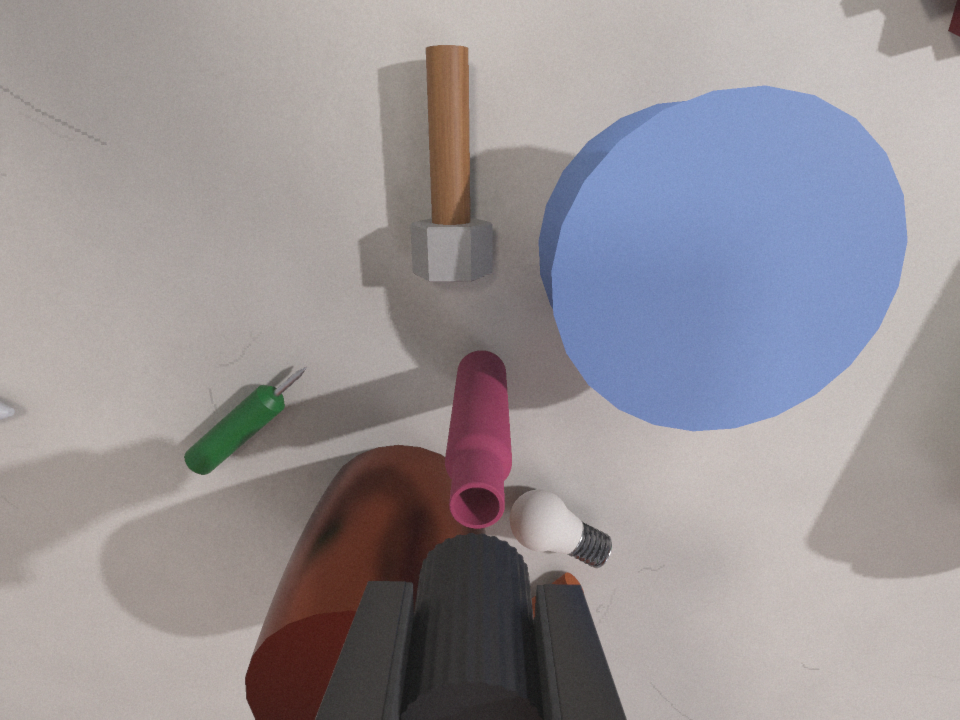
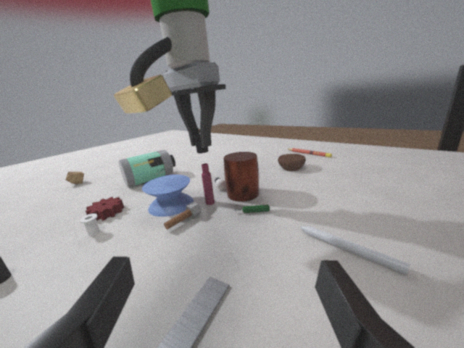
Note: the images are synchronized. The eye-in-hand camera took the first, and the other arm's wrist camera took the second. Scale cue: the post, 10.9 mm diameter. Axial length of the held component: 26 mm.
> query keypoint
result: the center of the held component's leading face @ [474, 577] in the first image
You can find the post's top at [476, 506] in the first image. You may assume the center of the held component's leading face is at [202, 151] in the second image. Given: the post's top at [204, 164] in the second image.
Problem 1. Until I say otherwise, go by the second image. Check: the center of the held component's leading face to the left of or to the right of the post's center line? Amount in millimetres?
0.4 mm left
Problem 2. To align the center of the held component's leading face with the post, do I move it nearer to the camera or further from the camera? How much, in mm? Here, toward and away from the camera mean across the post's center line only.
0.3 mm further
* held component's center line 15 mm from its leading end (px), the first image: [472, 657]
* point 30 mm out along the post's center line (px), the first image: [472, 633]
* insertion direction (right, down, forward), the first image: [0.02, -0.37, 0.93]
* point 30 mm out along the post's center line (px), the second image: [202, 144]
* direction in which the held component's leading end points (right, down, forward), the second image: [0.10, 0.93, 0.35]
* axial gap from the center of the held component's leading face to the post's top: 19.4 mm
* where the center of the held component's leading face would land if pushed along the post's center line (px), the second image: [204, 164]
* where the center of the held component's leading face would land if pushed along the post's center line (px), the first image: [477, 504]
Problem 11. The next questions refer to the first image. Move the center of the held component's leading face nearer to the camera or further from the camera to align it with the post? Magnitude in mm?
0.5 mm further
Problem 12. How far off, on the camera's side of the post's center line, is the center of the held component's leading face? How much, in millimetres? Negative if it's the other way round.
0.5
